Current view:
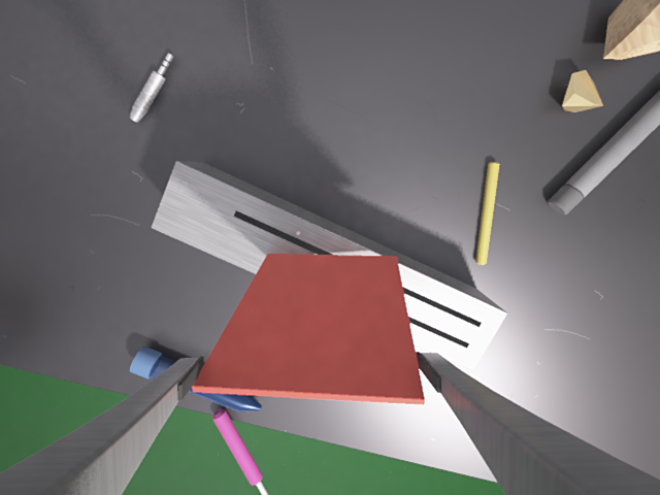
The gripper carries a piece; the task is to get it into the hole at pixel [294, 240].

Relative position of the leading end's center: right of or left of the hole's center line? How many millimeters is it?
right, 20 mm
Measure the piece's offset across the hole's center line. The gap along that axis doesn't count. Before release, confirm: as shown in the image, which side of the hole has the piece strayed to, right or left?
Right
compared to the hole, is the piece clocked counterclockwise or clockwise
counterclockwise
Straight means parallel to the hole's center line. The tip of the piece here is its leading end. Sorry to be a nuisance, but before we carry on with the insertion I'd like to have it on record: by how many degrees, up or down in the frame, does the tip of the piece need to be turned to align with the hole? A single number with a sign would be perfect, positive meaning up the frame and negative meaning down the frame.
-12°
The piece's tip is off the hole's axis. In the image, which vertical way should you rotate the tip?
Down
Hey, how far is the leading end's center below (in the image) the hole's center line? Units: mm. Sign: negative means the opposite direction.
+8
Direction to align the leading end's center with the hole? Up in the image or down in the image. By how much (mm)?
up, 8 mm
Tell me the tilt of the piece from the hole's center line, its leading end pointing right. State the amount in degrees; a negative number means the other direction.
+5
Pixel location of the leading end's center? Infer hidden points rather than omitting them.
(331,256)
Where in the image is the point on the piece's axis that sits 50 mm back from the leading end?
(322,306)
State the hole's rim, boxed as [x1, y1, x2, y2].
[233, 210, 355, 270]
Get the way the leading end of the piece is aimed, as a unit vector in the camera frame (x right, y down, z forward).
[0.10, -0.38, 0.92]
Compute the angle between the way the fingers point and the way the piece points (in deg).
21°
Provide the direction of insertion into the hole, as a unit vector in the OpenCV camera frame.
[0.01, -0.19, 0.98]
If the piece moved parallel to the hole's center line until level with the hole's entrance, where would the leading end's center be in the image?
(331,255)
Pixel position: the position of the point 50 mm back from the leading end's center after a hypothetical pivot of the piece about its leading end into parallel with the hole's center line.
(332,283)
